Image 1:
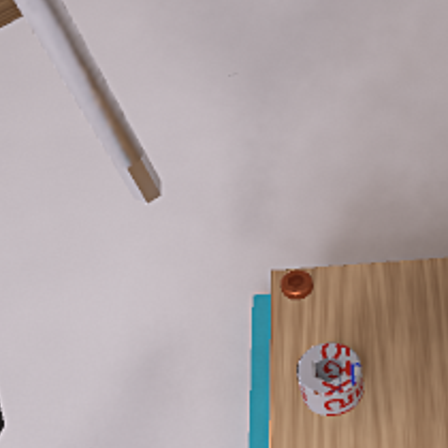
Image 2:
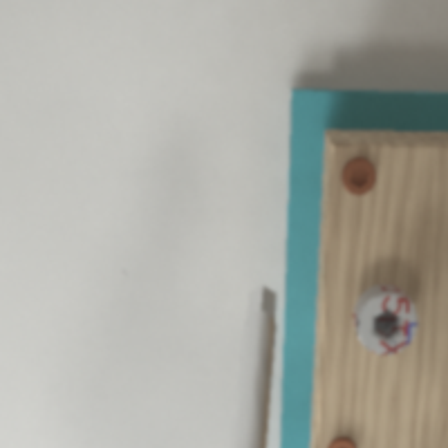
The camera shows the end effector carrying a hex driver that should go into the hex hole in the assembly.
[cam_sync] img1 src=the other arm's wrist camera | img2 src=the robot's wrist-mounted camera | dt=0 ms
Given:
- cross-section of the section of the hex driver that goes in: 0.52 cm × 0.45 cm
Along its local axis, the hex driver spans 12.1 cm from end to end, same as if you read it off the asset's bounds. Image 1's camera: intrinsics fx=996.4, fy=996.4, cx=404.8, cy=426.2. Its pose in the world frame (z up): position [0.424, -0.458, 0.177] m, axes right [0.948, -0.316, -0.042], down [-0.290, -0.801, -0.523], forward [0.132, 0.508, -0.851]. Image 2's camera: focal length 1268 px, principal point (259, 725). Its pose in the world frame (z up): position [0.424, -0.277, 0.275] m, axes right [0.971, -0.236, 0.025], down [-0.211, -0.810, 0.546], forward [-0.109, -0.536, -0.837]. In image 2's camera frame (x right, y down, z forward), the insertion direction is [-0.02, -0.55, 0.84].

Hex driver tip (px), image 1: (148, 191)
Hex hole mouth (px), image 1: (328, 367)
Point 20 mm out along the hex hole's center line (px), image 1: (315, 298)
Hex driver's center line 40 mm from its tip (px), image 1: (41, 5)
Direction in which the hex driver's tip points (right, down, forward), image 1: [0.10, 0.36, 0.93]
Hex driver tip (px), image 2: (262, 299)
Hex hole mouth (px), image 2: (387, 325)
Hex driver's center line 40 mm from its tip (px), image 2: (250, 422)
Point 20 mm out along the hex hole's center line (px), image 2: (399, 356)
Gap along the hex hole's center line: 34.1 mm
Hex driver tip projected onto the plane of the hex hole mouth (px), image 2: (258, 251)
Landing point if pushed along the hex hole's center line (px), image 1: (195, 320)

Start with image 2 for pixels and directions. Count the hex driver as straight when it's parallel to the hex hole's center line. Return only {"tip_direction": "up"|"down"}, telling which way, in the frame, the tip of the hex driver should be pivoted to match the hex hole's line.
{"tip_direction": "down"}

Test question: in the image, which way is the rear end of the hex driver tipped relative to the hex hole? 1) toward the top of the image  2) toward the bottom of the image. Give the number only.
2

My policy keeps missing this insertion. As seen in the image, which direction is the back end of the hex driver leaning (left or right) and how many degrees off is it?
Left, 4 degrees

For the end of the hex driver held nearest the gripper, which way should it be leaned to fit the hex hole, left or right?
right

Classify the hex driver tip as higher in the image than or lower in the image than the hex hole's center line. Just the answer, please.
Higher

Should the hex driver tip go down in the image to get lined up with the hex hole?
Yes

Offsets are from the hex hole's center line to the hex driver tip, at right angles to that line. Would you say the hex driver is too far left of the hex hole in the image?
Yes

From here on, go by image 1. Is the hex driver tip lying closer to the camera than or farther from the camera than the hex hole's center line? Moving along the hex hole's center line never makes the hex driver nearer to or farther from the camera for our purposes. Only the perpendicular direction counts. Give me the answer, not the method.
Farther

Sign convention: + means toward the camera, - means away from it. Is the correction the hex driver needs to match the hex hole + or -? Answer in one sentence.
The correction is +.

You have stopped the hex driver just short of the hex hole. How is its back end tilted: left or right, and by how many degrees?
Left, 6°

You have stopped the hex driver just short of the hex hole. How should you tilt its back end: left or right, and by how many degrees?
Right, 6°

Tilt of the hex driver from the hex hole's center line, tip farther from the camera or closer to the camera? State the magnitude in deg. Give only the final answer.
Farther, 9°

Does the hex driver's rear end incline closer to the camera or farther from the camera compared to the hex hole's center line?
Closer
